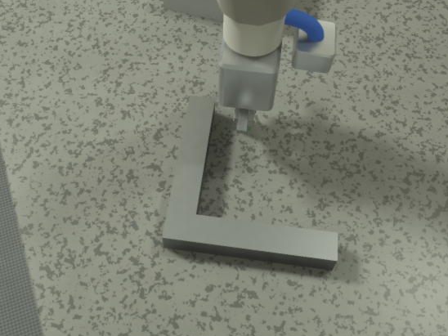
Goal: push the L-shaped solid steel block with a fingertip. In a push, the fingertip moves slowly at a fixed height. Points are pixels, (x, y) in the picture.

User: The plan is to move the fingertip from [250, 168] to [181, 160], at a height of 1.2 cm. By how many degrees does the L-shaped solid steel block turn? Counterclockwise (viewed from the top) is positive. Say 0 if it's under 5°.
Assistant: 12
